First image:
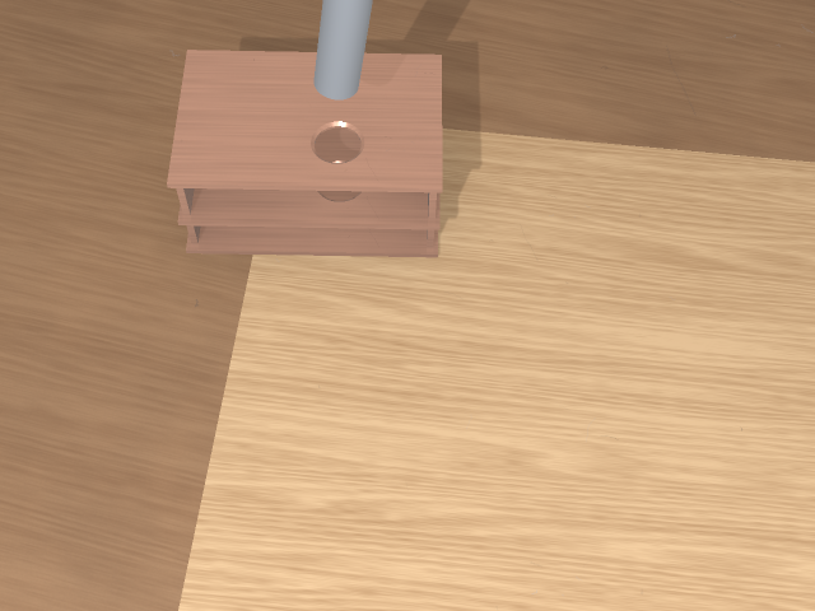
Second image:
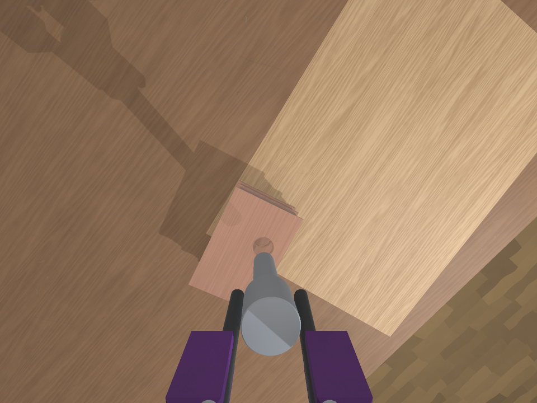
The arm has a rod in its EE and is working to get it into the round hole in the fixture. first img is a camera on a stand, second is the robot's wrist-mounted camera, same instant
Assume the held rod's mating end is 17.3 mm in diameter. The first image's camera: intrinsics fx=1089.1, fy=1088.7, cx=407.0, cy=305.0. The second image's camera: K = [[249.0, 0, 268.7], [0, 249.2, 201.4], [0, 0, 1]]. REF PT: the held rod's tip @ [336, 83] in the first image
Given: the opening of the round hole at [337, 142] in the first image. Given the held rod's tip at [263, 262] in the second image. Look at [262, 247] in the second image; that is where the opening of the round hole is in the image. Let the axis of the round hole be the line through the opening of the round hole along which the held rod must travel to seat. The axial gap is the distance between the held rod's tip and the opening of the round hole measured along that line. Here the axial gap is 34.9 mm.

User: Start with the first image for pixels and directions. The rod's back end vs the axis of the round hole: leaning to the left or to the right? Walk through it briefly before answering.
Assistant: Tip at [336, 83]
30 mm back along its center line: [344, 22]
If it were straight, that would be at [333, 26]
The difference has a component of 12.0 px to the right
At about 2.8 px/mm, that's 12.0 / 2.8 = 4.3 mm
Its back end leans asin(4.3 / 30) = 8° that way, so its tip points to the left
So: right
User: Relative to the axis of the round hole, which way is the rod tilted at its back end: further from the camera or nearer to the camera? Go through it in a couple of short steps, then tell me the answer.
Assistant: If it were straight, the rod would be seen about 42° from end-on
It's seen about 46° from end-on
Its back end leans 46 - 42 = 4° further from the camera, so its tip points nearer to the camera
So: further
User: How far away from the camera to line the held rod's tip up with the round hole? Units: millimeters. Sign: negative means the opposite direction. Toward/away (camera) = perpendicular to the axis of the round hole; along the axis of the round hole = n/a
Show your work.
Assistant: The first image: tip at [336, 83], round hole at [337, 142]
The second image: tip at [263, 262], round hole at [262, 247]
Let g be the gap along the axis, d the offset away from the first image's camera, and s the offset to the right in the first image
s ≈ 0.9 mm
In the first image it looks 22.2 mm out along the axis: 0.63 g + 0.78 d = 22.2
In the second image it looks 0.1 mm across the axis (right is positive): -0.9 d + 0.43 s = 0.1
Solving: g = 34.8 mm, d = 0.3 mm
So: -0.3
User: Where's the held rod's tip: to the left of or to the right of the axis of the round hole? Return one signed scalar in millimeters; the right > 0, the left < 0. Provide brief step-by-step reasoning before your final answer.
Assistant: Tip at [336, 83], round hole at [337, 142]
Gap along the axis ≈ 34.9 mm
Pushed straight in, it lands at [339, 141]
Its miss has a component of 2.1 px to the right
Scale that way ≈ 2.45 px/mm
Offset = 2.1 / 2.45 = 0.9 mm
So: 0.9
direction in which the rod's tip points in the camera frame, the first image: [-0.15, 0.56, 0.82]
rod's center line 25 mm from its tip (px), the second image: [264, 272]
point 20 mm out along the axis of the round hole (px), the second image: [263, 256]
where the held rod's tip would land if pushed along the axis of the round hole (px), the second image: [262, 246]
